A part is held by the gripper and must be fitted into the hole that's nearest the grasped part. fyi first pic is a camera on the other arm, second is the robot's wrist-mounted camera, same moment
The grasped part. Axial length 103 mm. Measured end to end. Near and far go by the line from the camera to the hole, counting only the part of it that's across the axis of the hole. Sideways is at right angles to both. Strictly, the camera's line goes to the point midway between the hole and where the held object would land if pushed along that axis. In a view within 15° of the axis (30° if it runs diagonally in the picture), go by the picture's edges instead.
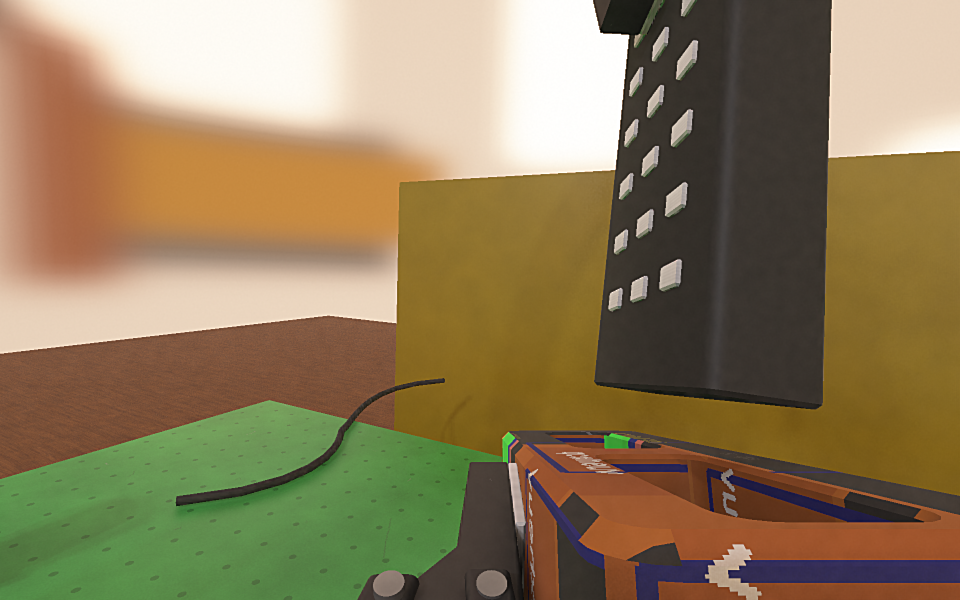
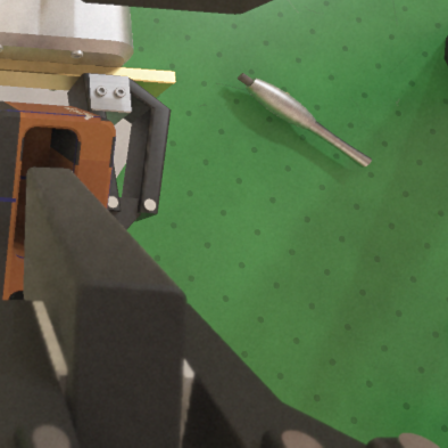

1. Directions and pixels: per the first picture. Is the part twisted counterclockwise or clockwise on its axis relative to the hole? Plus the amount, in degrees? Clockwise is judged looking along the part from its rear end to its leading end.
3 degrees counterclockwise
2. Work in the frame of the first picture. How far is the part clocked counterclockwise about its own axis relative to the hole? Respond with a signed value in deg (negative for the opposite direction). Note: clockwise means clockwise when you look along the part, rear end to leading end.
3
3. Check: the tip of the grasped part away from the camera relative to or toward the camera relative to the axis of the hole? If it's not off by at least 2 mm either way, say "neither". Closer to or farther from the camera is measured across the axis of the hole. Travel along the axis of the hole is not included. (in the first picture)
Away
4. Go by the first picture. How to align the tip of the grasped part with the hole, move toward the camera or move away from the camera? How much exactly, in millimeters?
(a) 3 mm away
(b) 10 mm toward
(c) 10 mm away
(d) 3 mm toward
b
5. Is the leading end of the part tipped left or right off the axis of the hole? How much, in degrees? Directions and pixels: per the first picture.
8 degrees left
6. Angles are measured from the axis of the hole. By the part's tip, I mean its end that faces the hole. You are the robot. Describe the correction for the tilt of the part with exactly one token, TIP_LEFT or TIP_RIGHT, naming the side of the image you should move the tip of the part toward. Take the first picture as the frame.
TIP_RIGHT
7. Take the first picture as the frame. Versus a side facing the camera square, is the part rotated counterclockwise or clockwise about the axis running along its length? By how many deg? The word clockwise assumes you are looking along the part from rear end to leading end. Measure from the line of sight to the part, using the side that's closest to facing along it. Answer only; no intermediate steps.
27 degrees counterclockwise
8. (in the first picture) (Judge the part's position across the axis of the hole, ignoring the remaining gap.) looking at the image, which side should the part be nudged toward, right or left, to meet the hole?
right
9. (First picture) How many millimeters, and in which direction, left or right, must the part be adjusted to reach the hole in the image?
3 mm, right
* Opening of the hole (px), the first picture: (707, 474)
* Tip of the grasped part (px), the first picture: (677, 394)
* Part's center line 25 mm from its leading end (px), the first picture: (687, 252)
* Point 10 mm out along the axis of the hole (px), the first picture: (700, 403)
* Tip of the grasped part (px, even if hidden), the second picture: (47, 233)
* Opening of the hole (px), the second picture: (45, 195)
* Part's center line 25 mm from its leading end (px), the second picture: (57, 257)
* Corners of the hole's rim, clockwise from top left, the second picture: (25, 126), (80, 130), (65, 263), (12, 259)
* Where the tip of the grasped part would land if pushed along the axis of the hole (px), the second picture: (39, 222)
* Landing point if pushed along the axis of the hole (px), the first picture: (683, 465)
